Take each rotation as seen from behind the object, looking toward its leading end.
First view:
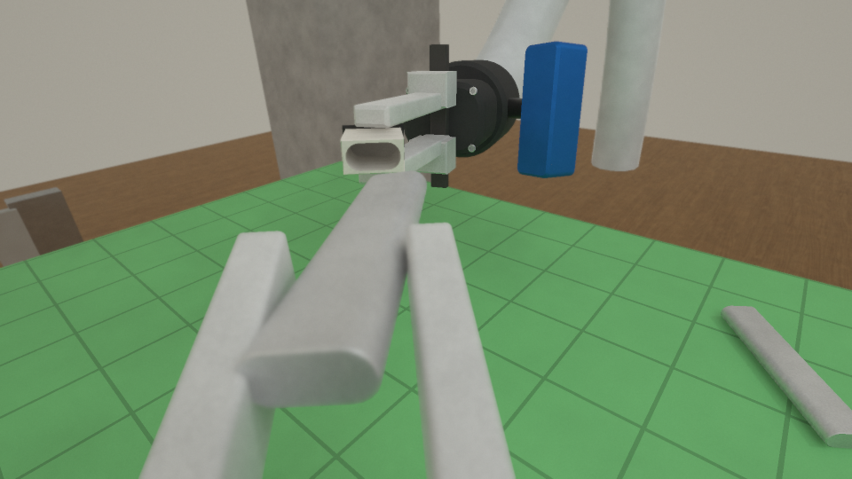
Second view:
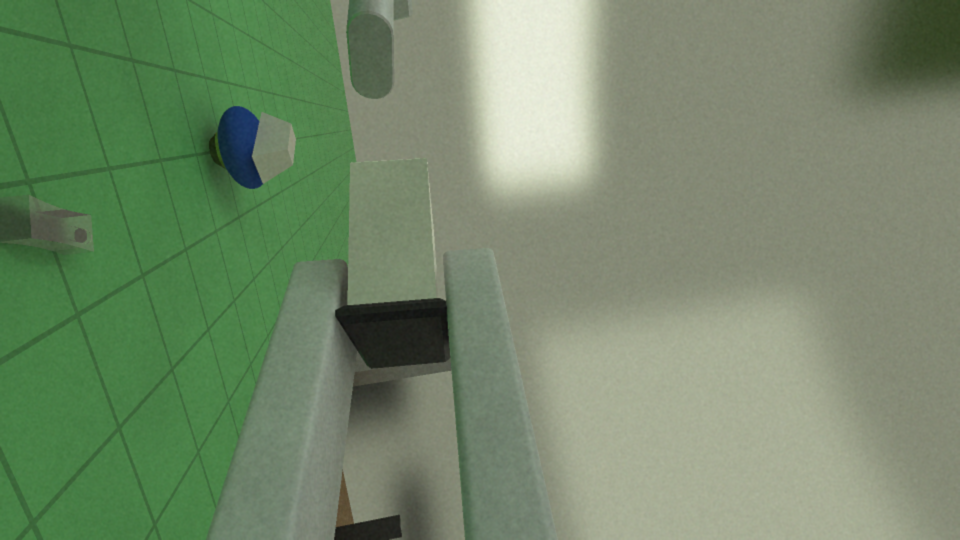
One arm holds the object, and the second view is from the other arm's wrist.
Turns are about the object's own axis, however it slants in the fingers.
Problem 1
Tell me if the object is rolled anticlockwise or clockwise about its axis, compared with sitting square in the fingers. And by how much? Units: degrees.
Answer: anticlockwise, 6°
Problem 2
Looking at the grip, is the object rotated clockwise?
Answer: no
